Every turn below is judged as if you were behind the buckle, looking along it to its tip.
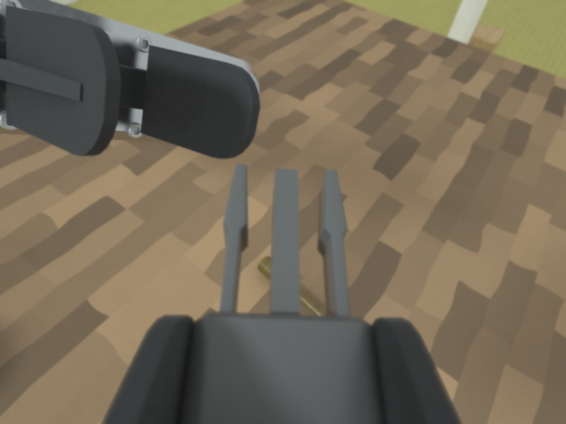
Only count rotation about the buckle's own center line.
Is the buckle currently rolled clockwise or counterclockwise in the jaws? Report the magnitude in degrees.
Clockwise, 4°
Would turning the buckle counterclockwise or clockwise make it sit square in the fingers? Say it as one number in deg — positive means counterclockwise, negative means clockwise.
4
